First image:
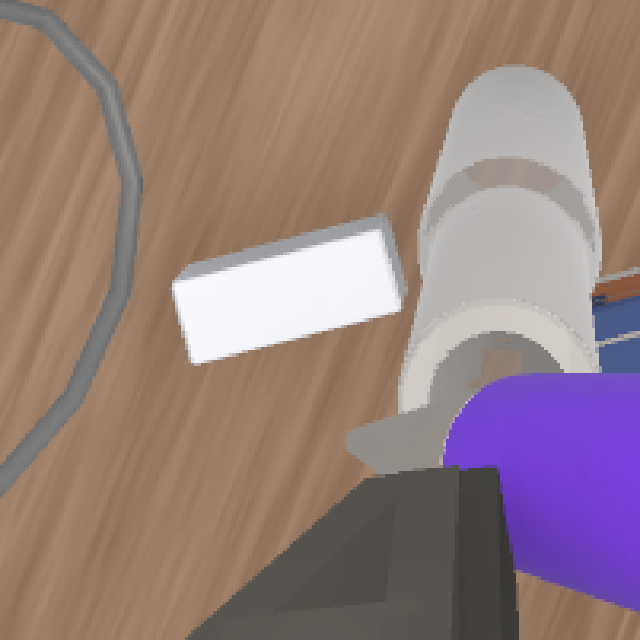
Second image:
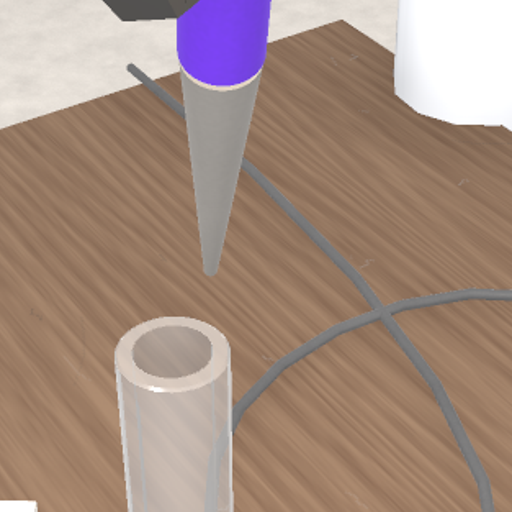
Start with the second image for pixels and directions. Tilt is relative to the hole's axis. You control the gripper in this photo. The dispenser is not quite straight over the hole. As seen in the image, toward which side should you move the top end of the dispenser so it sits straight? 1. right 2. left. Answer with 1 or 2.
2

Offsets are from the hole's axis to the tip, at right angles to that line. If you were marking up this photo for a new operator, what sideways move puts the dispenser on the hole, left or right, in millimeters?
Left, 6 mm

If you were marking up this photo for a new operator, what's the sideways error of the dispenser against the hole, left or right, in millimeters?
Right, 6 mm

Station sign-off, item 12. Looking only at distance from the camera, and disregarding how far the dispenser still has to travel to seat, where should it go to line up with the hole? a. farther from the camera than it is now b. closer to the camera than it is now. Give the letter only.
b

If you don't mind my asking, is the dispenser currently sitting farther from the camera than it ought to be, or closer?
farther

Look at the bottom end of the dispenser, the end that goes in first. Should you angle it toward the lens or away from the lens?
toward

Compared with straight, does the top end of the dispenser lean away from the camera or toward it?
toward
